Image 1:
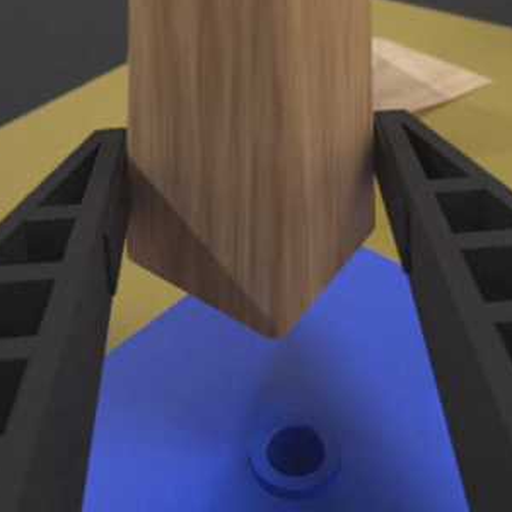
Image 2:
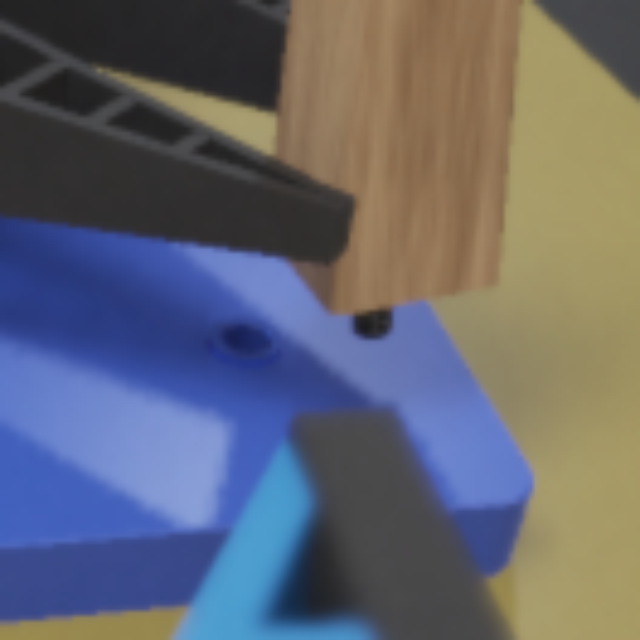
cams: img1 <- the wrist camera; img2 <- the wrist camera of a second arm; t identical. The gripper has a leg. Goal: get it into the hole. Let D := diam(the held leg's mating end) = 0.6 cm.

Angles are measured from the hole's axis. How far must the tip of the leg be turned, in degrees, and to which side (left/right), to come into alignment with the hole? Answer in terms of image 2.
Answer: 5 degrees, left
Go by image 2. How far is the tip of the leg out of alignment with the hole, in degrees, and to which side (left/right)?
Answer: 5 degrees, right
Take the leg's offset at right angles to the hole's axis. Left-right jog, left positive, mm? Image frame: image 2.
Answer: 17.4 mm
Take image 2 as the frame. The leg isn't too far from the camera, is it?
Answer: No, it isn't.
